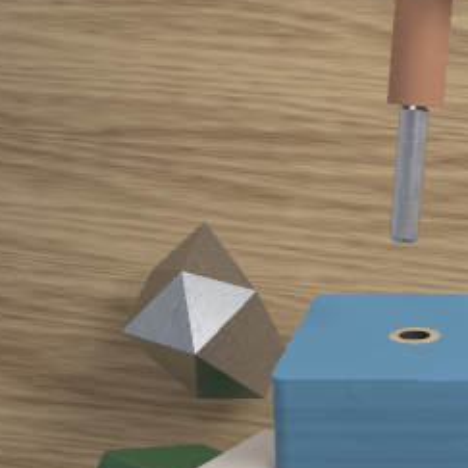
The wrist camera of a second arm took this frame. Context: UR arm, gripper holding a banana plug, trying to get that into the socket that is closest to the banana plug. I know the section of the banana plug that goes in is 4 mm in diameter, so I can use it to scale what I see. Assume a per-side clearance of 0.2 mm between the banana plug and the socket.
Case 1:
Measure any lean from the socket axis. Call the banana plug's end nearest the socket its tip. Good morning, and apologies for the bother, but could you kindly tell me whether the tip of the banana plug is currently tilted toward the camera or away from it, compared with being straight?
Toward

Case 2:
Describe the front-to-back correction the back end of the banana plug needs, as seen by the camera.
Leaning toward the camera

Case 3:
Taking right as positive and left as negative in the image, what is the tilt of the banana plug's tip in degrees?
-5.3°

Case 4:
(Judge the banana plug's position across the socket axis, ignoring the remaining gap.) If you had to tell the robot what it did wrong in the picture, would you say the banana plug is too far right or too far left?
I'd say it's too far left.
